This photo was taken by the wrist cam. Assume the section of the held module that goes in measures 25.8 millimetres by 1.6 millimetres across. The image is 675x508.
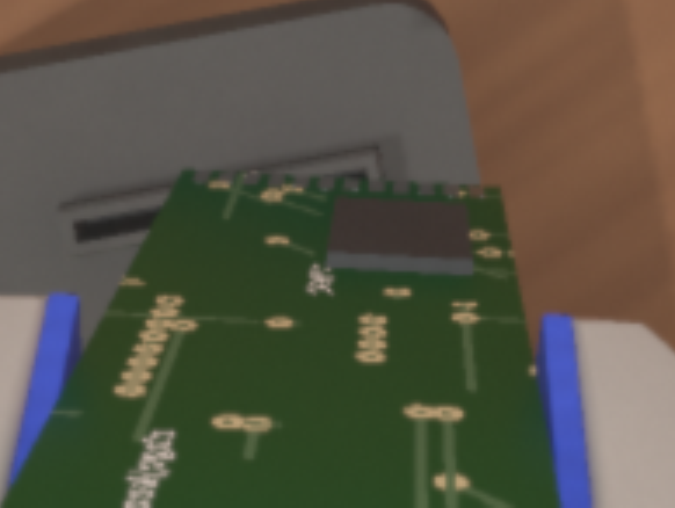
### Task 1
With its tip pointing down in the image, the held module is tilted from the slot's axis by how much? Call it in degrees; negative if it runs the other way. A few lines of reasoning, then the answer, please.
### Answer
Tip at [340, 186]
50 mm back along its center line: [300, 430]
If it were straight, that would be at [341, 439]
The difference has a component of 9.2 px up in the image
At about 19.3 px/mm, that's 9.2 / 19.3 = 0.5 mm
Its tail end leans asin(0.5 / 50) = 1° that way, so its tip points down in the image
Answer: 1

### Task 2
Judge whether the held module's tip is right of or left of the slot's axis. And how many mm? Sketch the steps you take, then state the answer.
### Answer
Tip at [340, 186], slot at [221, 205]
Gap along the axis ≈ 12.0 mm
Pushed straight in, it lands at [340, 150]
Its miss has a component of 118.8 px right
Scale that way ≈ 11.38 px/mm
Offset = 118.8 / 11.38 = 10.4 mm
Answer: Right, 10.4 mm

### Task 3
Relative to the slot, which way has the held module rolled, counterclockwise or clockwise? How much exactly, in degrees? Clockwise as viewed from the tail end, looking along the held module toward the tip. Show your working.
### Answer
Across its tip, its midline runs from [182, 178] to [499, 195]
Matched to the slot, that would run from [184, 214] to [497, 159]
So it's rolled about 13° clockwise
Answer: Clockwise, 13 deg

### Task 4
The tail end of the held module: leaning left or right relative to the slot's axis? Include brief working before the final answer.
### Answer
Tip at [340, 186]
50 mm back along its center line: [300, 430]
If it were straight, that would be at [341, 439]
The difference has a component of 41.0 px left
At about 19.07 px/mm, that's 41.0 / 19.07 = 2.1 mm
Its tail end leans asin(2.1 / 50) = 2° that way, so its tip points right
Answer: Left

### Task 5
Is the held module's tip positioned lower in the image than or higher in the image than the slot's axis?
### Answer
Higher

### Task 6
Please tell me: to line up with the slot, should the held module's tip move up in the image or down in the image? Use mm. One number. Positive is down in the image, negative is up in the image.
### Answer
4.7
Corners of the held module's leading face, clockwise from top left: [182, 168], [500, 185], [499, 205], [181, 188]
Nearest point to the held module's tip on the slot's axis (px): [211, 246]
